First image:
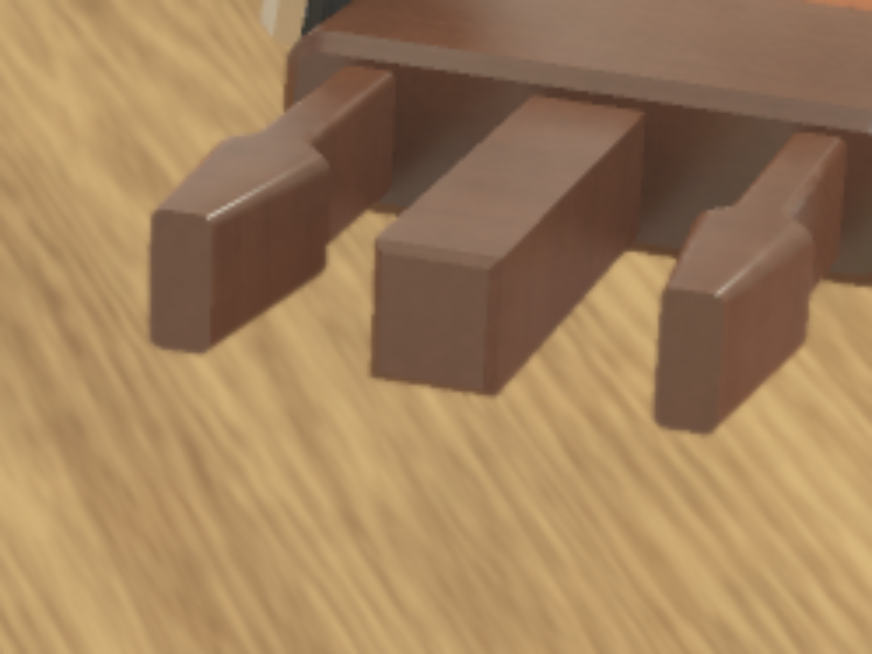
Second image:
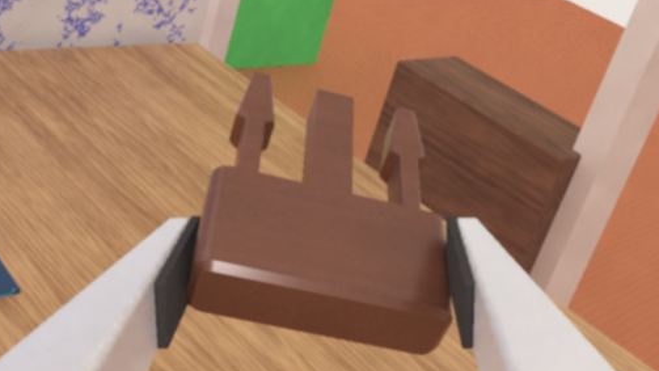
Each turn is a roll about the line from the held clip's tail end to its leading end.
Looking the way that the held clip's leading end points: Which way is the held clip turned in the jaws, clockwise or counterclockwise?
Clockwise
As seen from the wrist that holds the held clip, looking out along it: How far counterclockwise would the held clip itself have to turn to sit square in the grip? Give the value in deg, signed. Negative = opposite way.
17
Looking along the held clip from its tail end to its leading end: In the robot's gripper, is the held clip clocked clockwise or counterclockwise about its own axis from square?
Clockwise
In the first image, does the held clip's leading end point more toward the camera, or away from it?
Toward
